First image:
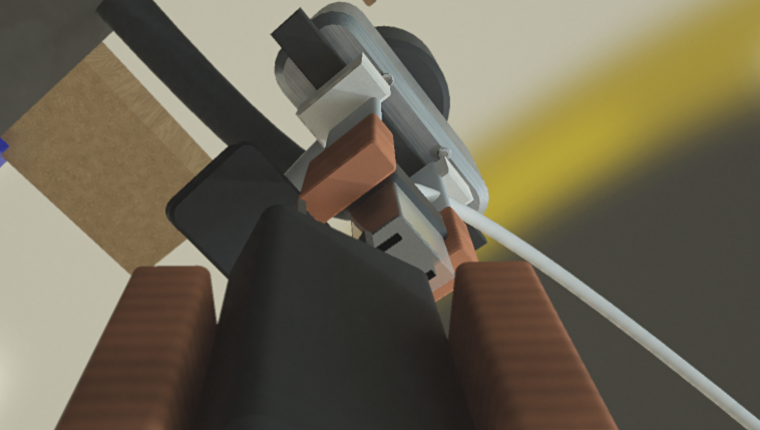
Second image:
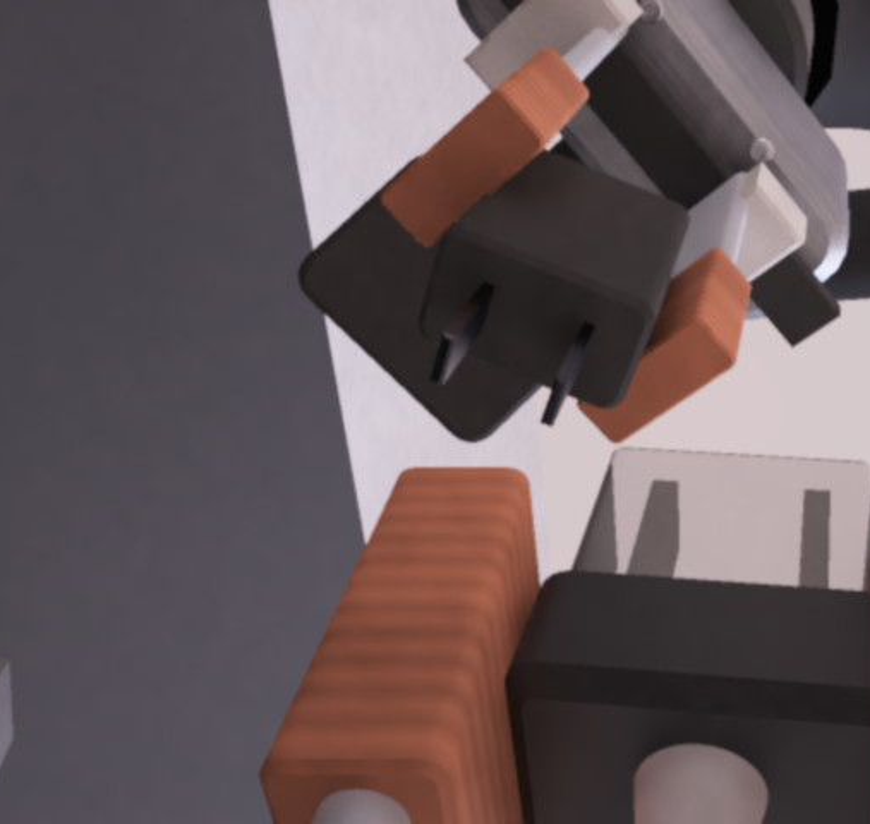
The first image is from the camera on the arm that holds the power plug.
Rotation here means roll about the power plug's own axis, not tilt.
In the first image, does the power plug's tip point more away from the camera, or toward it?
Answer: away

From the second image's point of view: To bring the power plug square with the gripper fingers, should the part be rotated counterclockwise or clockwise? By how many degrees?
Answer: clockwise, 29°

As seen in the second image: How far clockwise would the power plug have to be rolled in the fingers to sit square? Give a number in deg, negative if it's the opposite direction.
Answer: 29

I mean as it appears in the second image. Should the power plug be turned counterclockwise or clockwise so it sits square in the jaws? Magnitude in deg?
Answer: clockwise, 29°
